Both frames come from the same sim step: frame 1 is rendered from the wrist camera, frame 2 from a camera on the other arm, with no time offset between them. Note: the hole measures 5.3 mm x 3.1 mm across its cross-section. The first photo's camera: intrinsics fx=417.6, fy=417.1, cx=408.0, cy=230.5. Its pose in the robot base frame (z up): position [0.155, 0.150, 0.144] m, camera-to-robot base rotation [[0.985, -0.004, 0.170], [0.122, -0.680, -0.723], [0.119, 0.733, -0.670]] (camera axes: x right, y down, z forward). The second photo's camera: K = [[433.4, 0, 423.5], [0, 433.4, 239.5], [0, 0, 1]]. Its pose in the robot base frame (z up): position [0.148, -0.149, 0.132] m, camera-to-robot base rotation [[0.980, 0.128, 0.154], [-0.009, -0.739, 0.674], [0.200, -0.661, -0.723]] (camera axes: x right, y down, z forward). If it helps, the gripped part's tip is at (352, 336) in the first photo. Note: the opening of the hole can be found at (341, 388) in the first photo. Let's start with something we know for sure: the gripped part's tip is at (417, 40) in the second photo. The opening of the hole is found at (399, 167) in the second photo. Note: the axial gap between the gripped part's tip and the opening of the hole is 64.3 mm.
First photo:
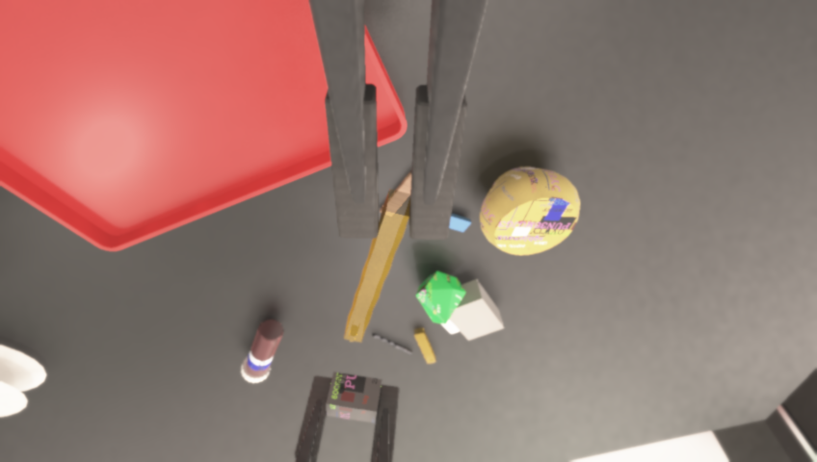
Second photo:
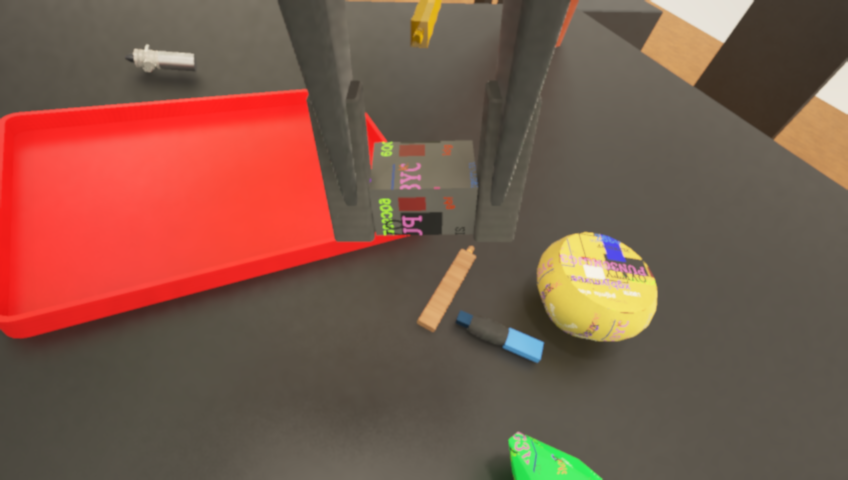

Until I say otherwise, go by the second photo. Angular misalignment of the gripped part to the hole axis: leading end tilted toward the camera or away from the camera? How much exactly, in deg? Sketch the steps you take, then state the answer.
Leading end at (417, 40)
30 mm back along its center line: (427, 10)
If it were straight, that would be at (417, 5)
The difference has a component of 3.7 px away from the camera
At about 2.62 px/mm, that's 3.7 / 2.62 = 1.4 mm
Its back end leans asin(1.4 / 30) = 3° that way, so its leading end points toward the camera
Final answer: Toward, 3 degrees
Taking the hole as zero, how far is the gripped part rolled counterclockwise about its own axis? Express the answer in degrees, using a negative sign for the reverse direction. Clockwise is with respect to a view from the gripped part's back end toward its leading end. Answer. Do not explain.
+2
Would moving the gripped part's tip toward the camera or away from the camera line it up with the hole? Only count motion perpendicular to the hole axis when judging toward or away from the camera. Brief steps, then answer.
The second photo: leading end at (417, 40), hole at (399, 167)
The first photo: leading end at (352, 336), hole at (341, 388)
Let g be the gap along the axis, d the offset away from the second photo's camera, and s the offset to the right in the second photo
s ≈ 4.0 mm
In the second photo it looks 45.0 mm out along the axis: 0.65 g - 0.76 d + 0.02 s = 45.0
In the first photo it looks 17.9 mm out along the axis: 0.35 g + 0.93 d - 0.11 s = 17.9
Solving: g = 64.0 mm, d = -4.4 mm
Final answer: Away
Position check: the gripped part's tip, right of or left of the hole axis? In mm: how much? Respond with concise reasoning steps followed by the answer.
Leading end at (417, 40), hole at (399, 167)
Gap along the axis ≈ 64.3 mm
Pushed straight in, it lands at (414, 155)
Its miss has a component of 15.0 px right
Scale that way ≈ 3.78 px/mm
Offset = 15.0 / 3.78 = 4.0 mm
Final answer: Right, 4.0 mm
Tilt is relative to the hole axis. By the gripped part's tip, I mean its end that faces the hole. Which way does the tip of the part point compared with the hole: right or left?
Left
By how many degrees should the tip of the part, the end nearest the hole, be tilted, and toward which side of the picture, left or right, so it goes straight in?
8° to the right
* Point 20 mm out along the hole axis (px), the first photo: (341, 372)
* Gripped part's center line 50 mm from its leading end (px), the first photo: (381, 251)
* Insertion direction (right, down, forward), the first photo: [-0.13, 0.65, 0.75]
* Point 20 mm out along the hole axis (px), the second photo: (401, 123)
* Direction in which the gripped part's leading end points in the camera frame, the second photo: [-0.14, 0.72, -0.68]
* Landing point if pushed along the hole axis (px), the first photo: (348, 397)
